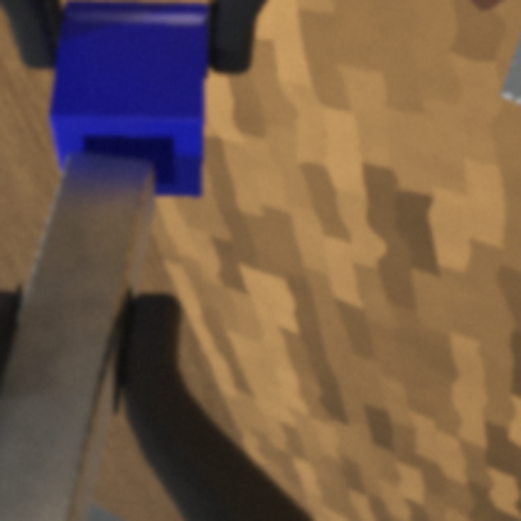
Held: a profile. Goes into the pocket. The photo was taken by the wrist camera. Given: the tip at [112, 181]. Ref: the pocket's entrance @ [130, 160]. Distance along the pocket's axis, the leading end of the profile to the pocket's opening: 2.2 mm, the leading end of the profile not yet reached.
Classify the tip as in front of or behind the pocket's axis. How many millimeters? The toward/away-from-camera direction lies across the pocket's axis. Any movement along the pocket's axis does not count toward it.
behind, 3.9 mm

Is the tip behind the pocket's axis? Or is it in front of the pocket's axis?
behind

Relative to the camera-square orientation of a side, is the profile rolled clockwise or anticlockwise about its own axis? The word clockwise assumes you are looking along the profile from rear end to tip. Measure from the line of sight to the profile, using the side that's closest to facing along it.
anticlockwise

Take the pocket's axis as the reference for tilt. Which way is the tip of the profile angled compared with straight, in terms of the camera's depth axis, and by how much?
Away from the camera, 3.3°

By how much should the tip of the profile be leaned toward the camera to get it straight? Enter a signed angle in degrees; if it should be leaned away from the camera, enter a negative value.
3.3°

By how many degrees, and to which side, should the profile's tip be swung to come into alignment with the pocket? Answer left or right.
7.8 degrees, left

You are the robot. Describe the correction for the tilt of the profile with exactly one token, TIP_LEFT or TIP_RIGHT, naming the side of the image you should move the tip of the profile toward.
TIP_LEFT

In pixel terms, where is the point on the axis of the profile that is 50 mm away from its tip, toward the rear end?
[38, 468]

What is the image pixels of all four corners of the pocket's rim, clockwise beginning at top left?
[81, 134], [174, 136], [175, 184], [89, 182]

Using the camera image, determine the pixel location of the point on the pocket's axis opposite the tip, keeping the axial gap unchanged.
[129, 171]

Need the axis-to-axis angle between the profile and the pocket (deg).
8.4°
